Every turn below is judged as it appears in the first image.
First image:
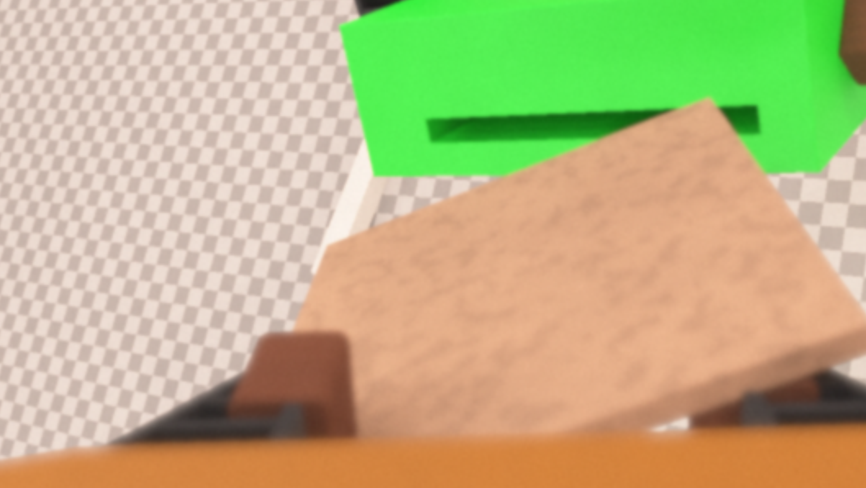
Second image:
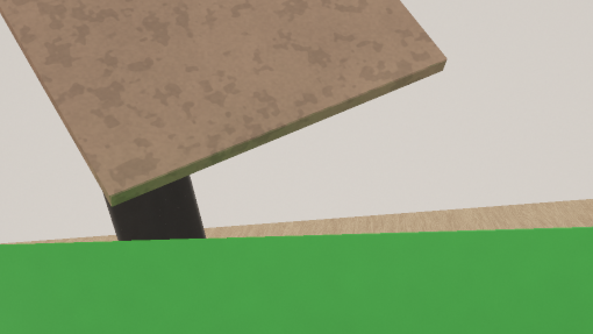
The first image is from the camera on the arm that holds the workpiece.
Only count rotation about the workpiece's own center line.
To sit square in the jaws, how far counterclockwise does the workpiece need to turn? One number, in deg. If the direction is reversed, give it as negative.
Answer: -20
